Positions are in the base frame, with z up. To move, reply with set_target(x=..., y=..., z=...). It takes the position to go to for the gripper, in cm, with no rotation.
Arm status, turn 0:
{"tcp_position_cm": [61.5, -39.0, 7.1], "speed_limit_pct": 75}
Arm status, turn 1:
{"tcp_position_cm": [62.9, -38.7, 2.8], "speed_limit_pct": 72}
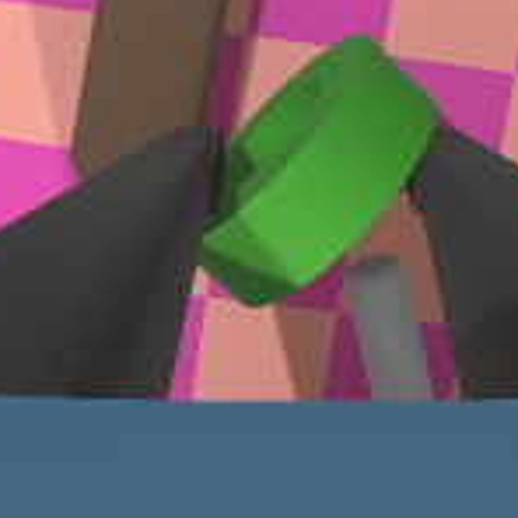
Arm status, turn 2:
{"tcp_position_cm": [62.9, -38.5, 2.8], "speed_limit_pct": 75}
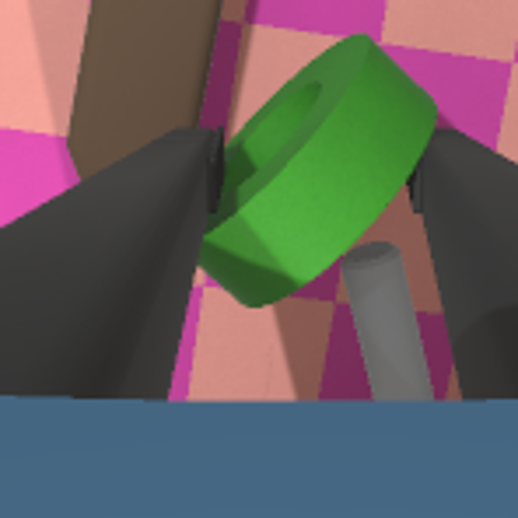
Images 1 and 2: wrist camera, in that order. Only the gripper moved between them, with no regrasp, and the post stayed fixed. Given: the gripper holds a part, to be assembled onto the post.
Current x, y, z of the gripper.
[62.9, -38.5, 2.8]
